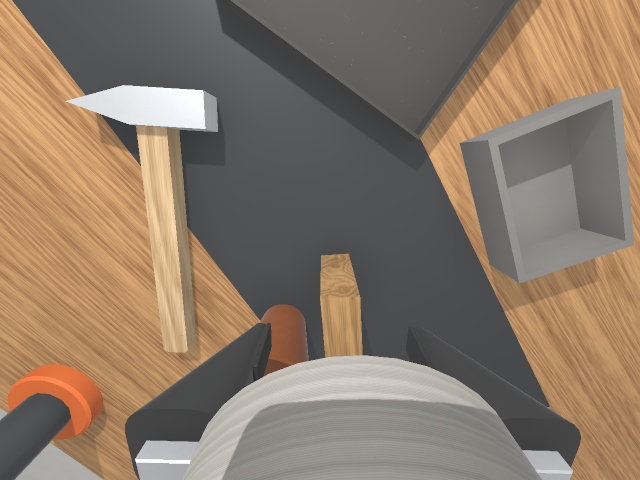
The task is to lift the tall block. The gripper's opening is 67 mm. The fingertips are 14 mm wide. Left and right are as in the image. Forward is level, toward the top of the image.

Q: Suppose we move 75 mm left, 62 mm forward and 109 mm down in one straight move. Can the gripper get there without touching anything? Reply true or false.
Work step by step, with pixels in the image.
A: Path of the gripper's tip: [339, 336] to [240, 186]
Height above the table: 135 mm to 26 mm
Nothing is in the way.
Answer: true

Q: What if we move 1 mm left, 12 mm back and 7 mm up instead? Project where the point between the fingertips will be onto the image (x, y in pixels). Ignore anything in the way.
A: [338, 365]

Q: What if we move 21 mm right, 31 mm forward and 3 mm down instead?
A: [384, 276]

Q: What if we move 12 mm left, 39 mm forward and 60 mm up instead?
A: [306, 350]

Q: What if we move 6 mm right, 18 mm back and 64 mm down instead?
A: [342, 302]

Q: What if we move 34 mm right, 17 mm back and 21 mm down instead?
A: [394, 338]

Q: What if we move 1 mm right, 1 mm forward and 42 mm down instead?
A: [337, 293]

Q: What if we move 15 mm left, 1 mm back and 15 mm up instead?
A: [307, 359]

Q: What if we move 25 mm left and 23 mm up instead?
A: [281, 370]
